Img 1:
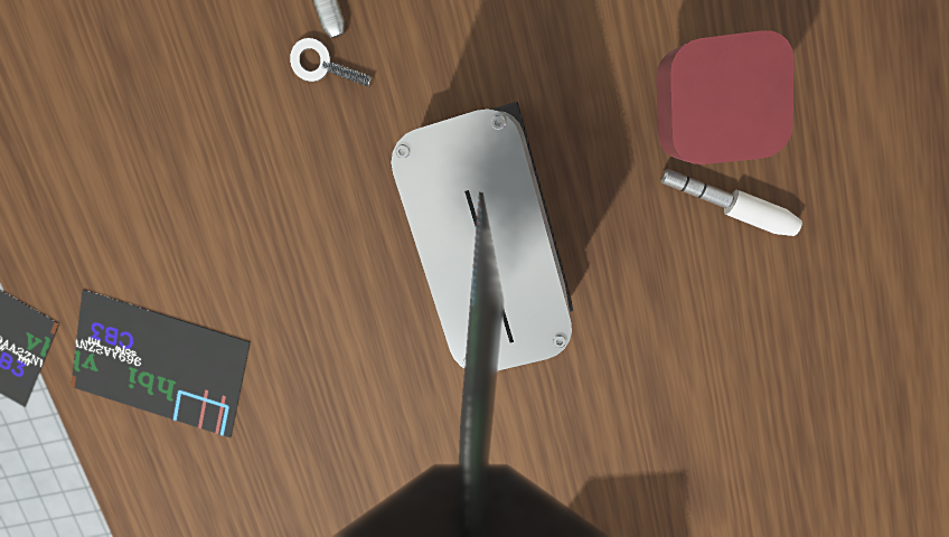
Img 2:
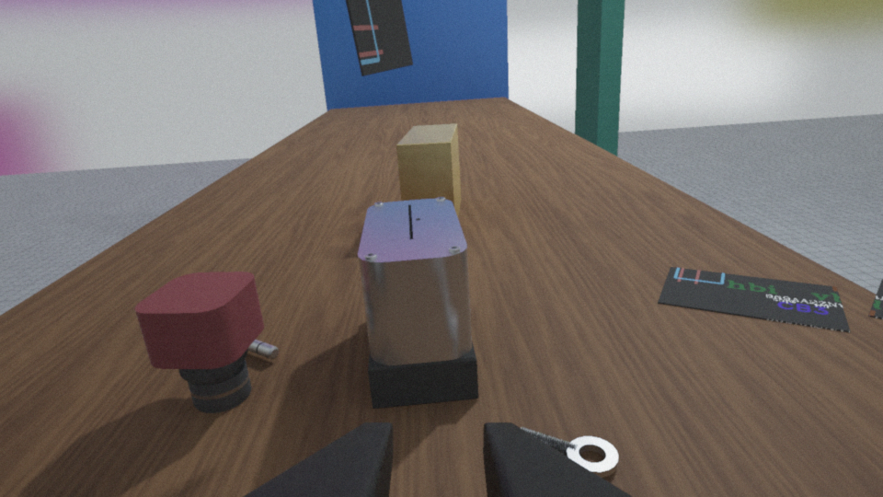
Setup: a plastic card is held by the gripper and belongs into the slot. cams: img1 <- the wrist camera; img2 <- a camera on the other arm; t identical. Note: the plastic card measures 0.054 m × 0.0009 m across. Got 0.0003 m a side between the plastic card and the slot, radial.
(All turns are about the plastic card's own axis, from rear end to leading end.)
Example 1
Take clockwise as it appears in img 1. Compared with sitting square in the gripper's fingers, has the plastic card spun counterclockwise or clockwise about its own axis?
clockwise
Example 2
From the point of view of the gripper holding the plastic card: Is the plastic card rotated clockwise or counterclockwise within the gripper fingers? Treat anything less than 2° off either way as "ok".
clockwise
